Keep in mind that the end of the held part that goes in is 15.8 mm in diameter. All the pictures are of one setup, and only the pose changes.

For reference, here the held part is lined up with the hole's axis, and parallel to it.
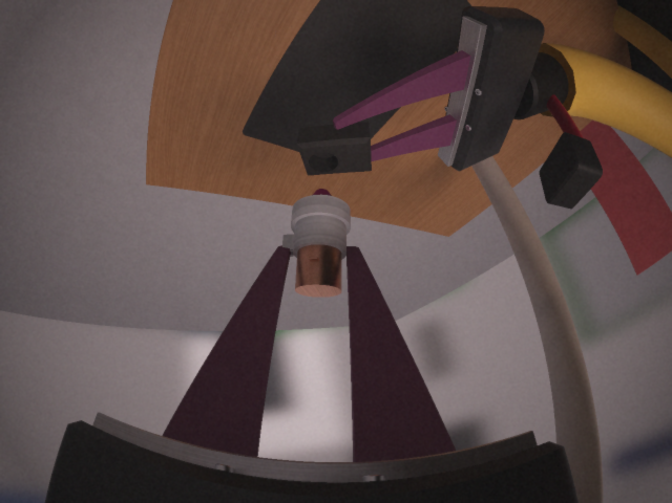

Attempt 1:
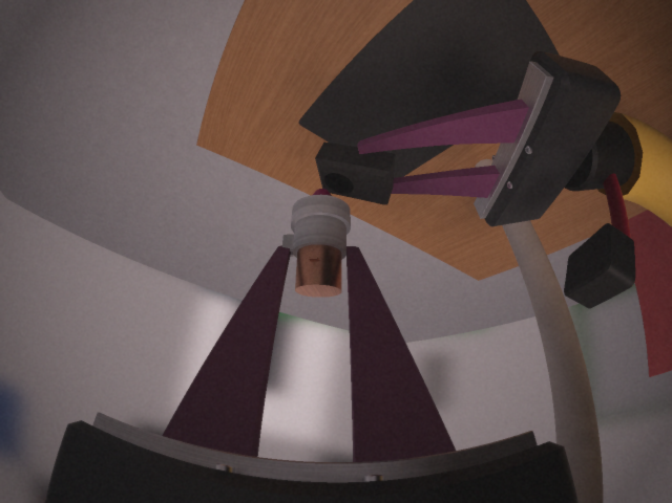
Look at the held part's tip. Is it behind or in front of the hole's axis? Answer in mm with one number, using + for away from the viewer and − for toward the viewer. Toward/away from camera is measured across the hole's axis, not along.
-0.2
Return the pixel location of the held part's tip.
(322, 192)

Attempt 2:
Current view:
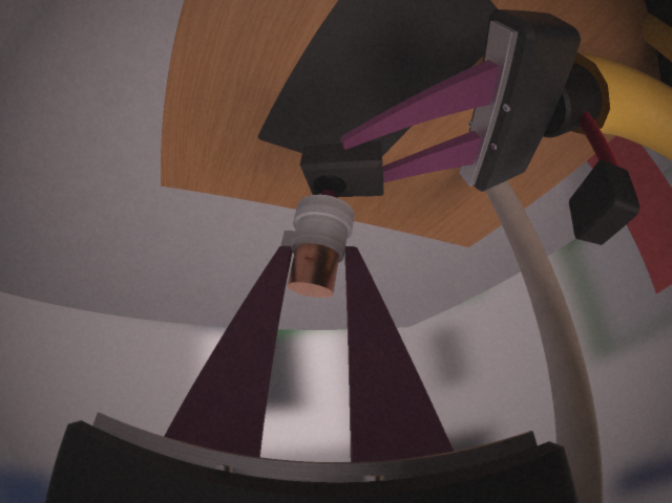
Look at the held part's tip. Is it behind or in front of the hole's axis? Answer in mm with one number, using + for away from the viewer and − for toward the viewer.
5.6
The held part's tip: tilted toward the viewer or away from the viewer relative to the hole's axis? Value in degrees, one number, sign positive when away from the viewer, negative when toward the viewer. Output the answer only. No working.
1
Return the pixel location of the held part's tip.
(329, 194)

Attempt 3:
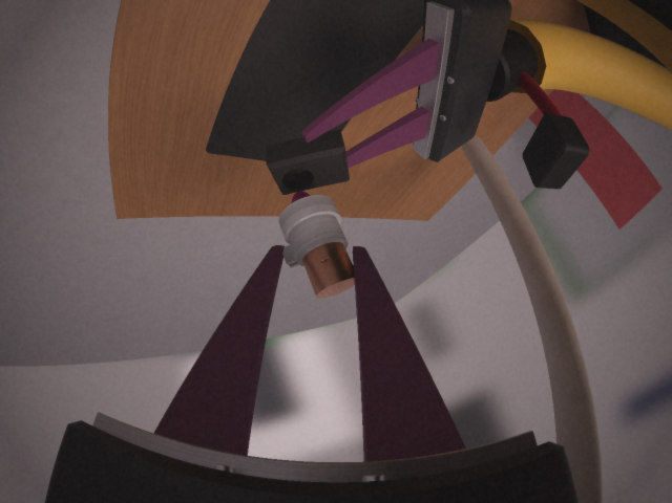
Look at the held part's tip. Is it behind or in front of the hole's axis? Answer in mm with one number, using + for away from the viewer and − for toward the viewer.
3.6
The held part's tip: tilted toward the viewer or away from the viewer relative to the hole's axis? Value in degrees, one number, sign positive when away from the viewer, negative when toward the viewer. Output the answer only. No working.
0
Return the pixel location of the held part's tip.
(299, 195)

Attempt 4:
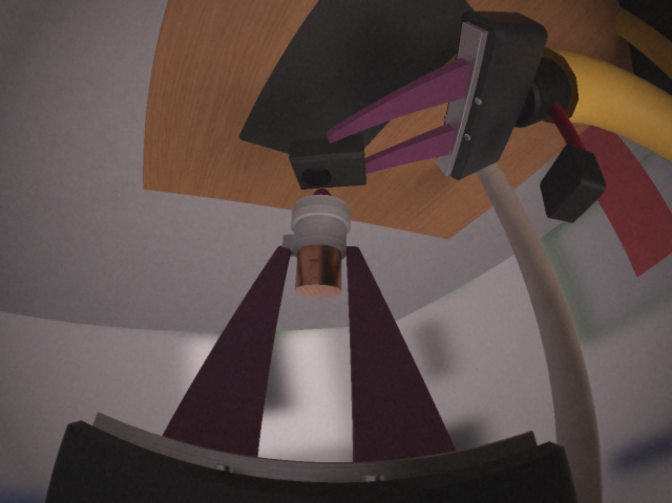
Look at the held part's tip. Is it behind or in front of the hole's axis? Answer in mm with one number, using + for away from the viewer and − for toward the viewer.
-1.4
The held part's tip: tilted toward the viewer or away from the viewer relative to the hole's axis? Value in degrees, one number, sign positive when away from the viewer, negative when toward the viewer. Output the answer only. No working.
0
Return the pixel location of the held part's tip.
(322, 192)

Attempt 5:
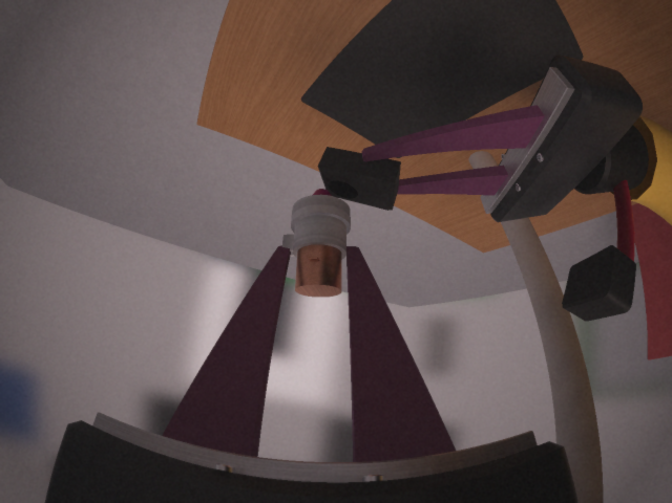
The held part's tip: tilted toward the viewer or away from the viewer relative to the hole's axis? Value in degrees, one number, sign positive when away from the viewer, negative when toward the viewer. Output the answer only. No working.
12
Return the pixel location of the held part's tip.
(322, 192)

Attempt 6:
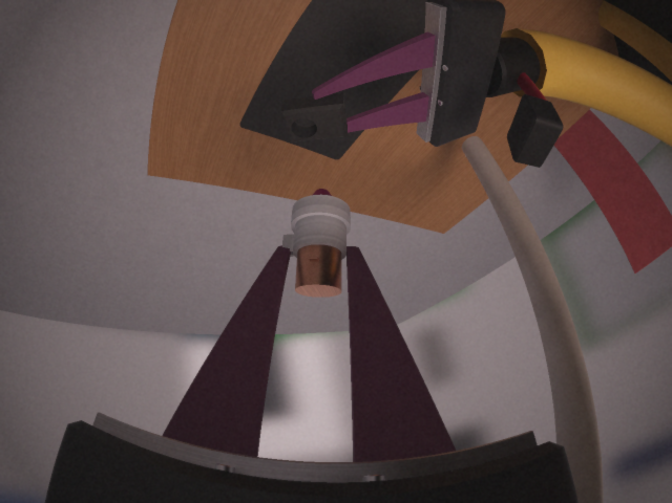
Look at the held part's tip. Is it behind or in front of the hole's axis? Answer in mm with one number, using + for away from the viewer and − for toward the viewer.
-2.4
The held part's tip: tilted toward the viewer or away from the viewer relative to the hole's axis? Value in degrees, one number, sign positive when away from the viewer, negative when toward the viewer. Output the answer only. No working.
-1
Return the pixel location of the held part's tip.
(322, 192)

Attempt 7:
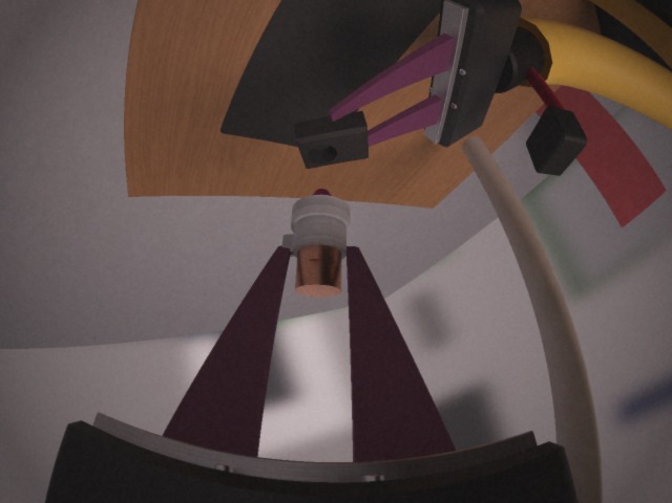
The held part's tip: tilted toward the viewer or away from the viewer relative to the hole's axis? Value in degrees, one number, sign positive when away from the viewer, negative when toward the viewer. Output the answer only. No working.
4
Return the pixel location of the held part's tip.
(322, 192)
